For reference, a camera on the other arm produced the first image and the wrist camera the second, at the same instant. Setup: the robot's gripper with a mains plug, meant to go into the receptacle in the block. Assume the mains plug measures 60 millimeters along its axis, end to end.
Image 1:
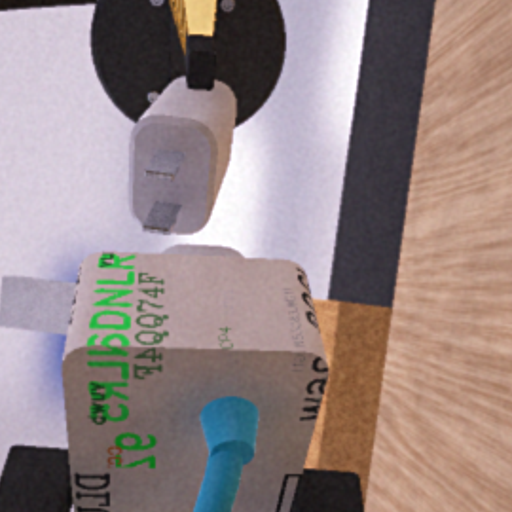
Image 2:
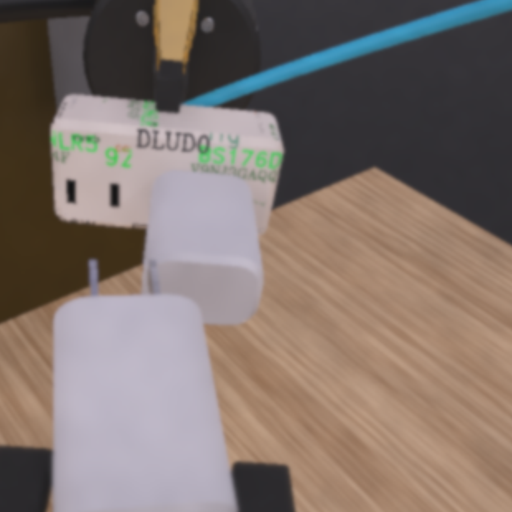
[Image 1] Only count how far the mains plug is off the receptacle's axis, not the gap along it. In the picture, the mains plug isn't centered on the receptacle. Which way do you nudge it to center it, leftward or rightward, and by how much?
Rightward, 11.0 mm
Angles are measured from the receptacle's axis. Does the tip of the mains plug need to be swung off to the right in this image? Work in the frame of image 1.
Yes.
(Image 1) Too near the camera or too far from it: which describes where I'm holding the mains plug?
Too far from it.
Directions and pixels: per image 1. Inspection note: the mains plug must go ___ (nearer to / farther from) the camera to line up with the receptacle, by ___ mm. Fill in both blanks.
Nearer to, 12.1 mm
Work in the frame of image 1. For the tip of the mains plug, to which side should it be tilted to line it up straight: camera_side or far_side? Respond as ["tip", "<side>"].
["tip", "far_side"]
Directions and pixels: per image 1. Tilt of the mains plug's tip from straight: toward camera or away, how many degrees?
Toward, 10°
